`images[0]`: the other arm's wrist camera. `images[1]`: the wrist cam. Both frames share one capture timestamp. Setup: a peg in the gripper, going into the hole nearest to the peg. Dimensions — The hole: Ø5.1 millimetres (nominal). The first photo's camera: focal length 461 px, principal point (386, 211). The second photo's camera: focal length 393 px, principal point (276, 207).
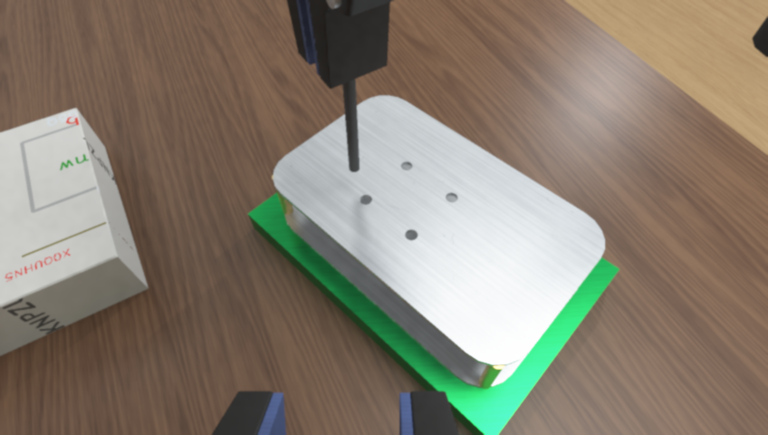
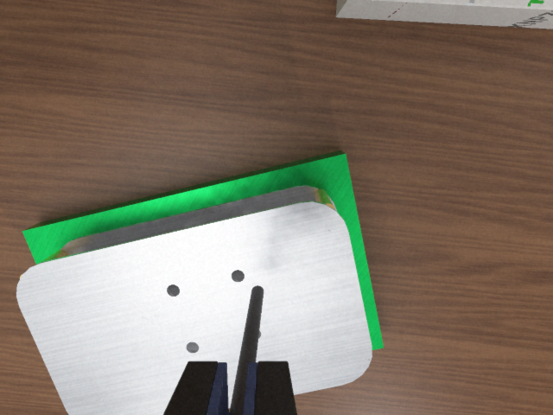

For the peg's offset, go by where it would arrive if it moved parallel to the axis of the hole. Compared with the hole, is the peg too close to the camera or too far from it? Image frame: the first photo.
Too far
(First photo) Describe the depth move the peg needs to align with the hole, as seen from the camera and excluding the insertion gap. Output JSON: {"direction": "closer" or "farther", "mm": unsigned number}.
{"direction": "closer", "mm": 7}
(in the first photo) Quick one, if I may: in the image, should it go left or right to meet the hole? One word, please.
right
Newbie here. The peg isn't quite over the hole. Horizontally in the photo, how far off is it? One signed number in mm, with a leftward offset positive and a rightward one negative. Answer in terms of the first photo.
+4 mm
